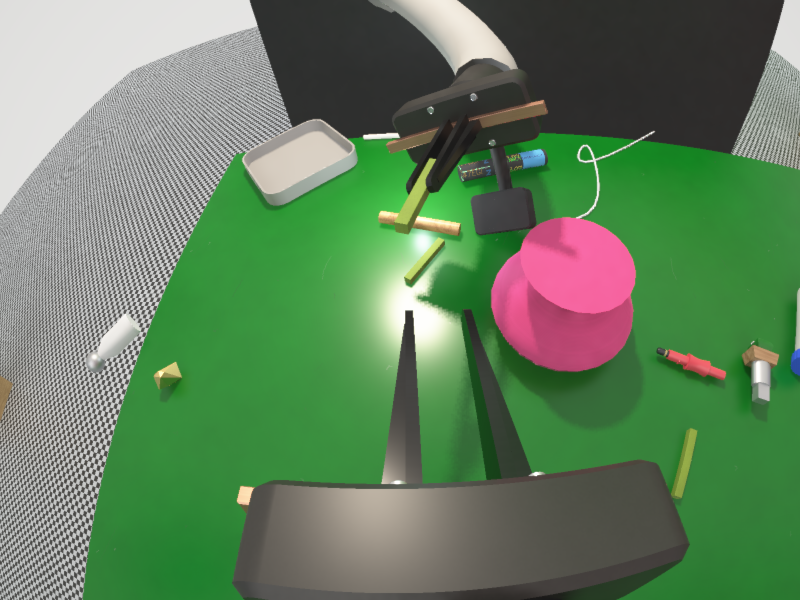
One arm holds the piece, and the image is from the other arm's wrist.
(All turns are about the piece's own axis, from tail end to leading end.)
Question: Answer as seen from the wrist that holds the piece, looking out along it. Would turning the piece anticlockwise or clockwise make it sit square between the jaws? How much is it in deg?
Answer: 23 degrees clockwise
